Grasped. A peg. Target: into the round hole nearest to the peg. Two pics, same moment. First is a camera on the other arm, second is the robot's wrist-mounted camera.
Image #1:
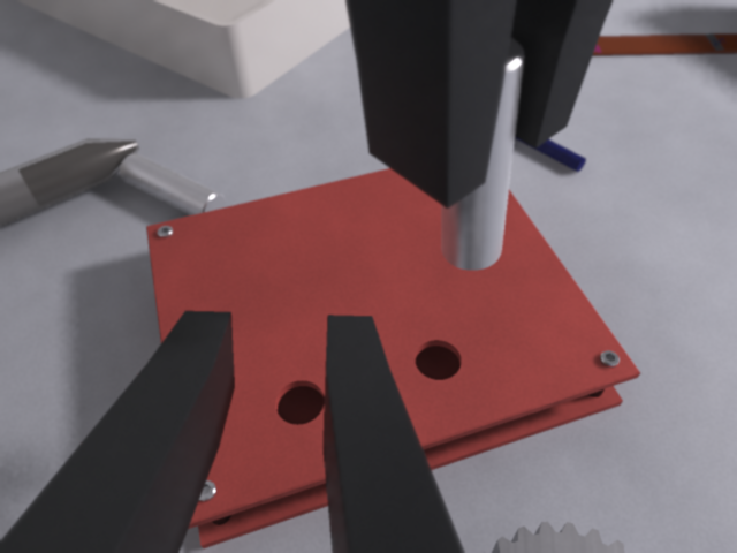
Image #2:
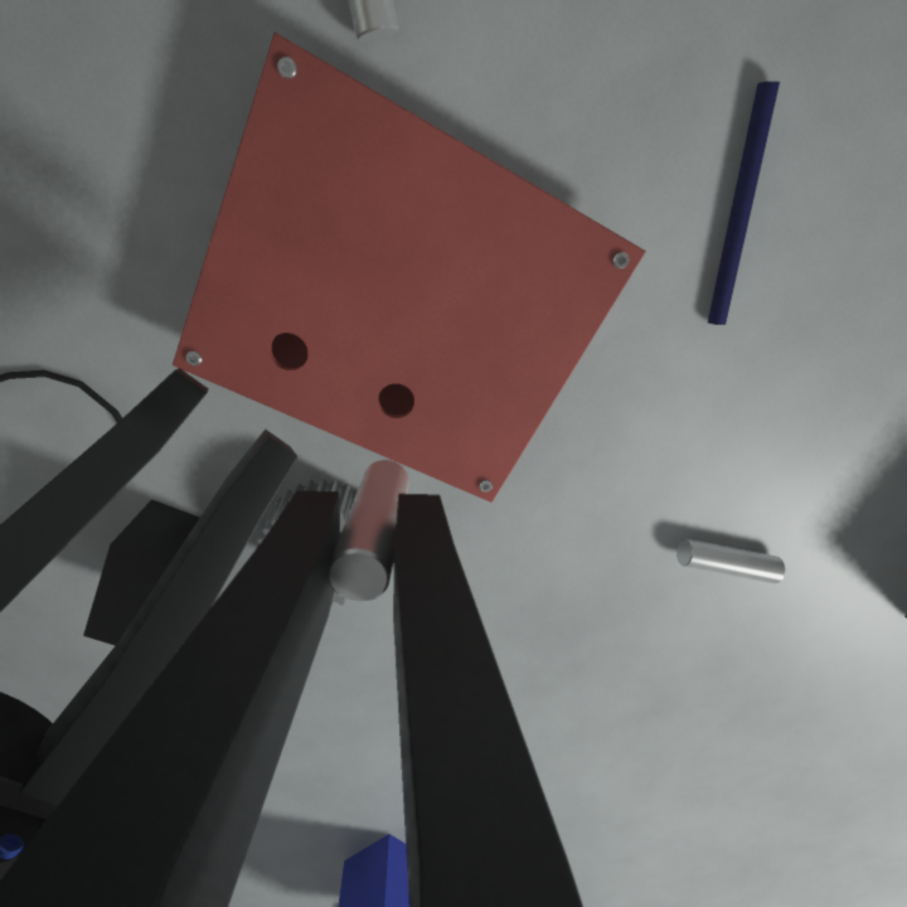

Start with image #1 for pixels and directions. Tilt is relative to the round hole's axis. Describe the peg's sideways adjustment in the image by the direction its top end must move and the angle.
Right, 4°

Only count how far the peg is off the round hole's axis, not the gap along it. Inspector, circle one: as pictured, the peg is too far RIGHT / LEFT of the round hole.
Right

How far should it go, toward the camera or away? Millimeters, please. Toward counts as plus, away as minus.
-2.5 mm

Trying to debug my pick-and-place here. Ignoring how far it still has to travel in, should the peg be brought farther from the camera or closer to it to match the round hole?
Farther
